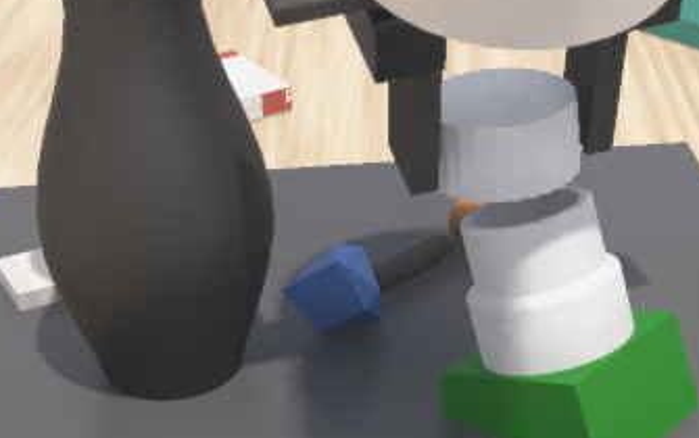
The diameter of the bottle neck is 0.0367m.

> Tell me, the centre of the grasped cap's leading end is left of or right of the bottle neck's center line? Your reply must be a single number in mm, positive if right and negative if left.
-3.4
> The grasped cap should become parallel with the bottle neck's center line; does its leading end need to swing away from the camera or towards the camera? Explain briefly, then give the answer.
If it were straight, the grasped cap would be seen about 76° from end-on
It's seen about 65° from end-on
Its rear end leans 76 - 65 = 11° towards the camera, so its leading end points away from the camera
Final answer: Towards
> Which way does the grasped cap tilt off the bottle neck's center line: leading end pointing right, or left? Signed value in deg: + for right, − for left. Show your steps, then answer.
Leading end at x=502, y=168
20 mm back along its center line: x=497, y=101
If it were straight, that would be at x=485, y=99
The difference has a component of 11.3 px right
At about 3.69 px/mm, that's 11.3 / 3.69 = 3.1 mm
Its rear end leans asin(3.1 / 20) = 9° that way, so its leading end points left
Final answer: -9
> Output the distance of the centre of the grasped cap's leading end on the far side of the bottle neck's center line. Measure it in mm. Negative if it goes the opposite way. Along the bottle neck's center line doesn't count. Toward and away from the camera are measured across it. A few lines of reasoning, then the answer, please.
Leading end at x=502, y=168, bottle neck at x=525, y=207
Gap along the axis ≈ 8.5 mm
Pushed straight on, it lands at x=509, y=197
Its miss has a component of 13.8 px away from the camera
Scale that way ≈ 0.97 px/mm
Offset = 13.8 / 0.97 = 14.2 mm
Final answer: 14.2
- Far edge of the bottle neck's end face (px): x=520, y=191
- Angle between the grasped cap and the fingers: 22°
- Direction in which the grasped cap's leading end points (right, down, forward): [0.06, 0.88, 0.48]
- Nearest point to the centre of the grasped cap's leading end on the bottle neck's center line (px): x=517, y=178
